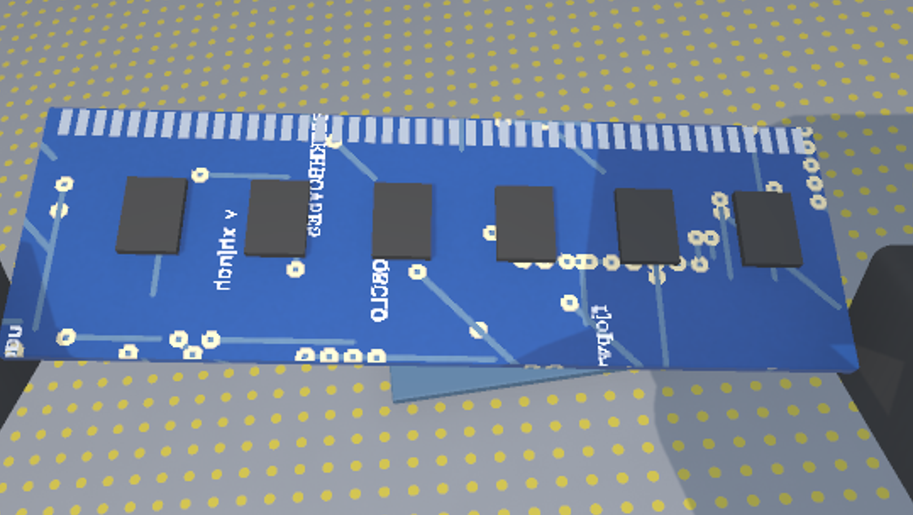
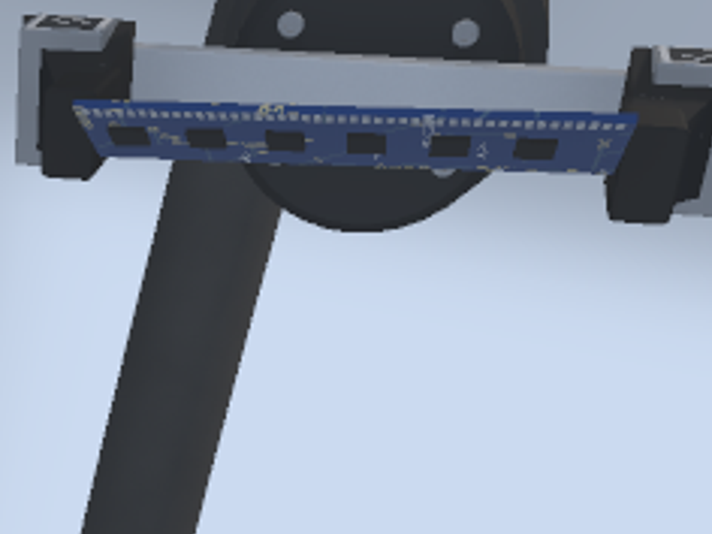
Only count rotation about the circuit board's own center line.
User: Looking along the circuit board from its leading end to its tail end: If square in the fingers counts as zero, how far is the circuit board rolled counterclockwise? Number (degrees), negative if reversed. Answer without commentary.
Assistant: 2
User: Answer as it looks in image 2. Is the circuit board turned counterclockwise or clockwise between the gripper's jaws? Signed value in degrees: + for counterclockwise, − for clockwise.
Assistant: 2
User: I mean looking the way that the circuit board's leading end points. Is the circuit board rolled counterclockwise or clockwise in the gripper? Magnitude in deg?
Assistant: Clockwise, 2 deg
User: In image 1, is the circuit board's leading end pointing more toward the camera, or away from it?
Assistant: Away
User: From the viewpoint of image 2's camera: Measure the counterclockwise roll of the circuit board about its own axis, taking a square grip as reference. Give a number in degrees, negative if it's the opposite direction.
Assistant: 2
